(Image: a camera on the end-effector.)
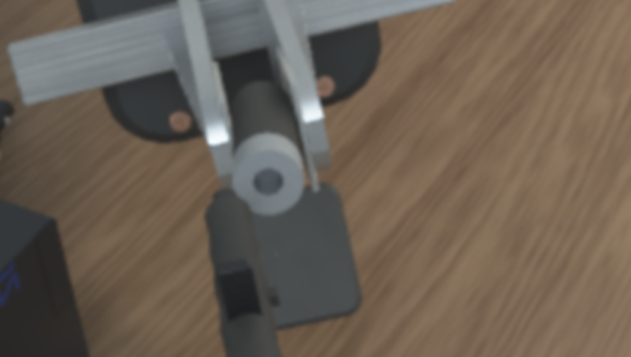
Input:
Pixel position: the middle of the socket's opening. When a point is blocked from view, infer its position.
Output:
(268, 182)

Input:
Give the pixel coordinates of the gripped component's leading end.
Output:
(225, 199)

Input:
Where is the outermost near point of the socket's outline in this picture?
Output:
(268, 168)

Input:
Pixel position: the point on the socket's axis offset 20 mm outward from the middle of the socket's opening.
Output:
(273, 249)

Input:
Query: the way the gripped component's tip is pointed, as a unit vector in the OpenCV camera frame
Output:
[-0.07, -0.40, 0.91]

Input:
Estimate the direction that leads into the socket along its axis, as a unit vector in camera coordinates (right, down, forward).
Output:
[0.01, -0.38, 0.92]

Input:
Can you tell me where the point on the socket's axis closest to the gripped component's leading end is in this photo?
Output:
(268, 188)

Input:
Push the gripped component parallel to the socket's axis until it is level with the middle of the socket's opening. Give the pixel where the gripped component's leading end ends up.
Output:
(225, 193)

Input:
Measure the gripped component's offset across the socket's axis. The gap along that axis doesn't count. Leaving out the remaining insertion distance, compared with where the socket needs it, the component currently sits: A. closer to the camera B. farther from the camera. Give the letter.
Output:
B

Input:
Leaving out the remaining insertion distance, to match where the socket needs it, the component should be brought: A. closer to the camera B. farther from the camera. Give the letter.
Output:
A

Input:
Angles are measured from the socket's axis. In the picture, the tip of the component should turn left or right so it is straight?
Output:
right
